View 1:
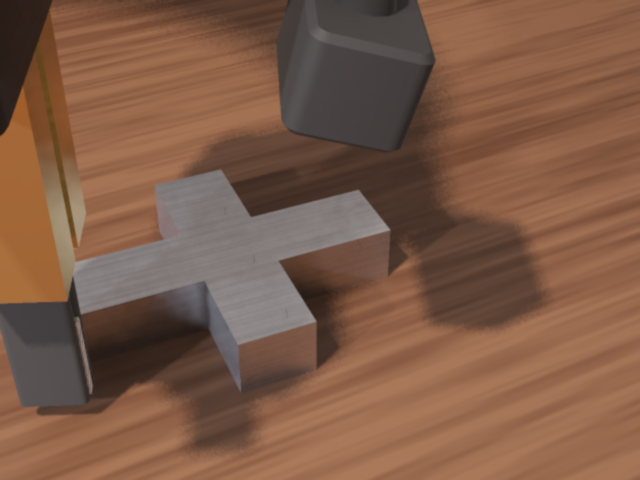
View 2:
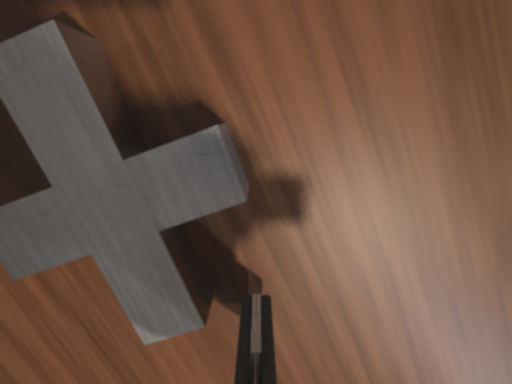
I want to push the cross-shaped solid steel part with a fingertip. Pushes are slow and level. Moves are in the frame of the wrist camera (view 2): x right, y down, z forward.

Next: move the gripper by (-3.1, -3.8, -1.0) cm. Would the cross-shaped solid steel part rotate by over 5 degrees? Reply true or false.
false

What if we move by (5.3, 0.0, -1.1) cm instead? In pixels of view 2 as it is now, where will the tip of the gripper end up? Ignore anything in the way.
(414, 328)

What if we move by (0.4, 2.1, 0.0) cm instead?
(267, 370)
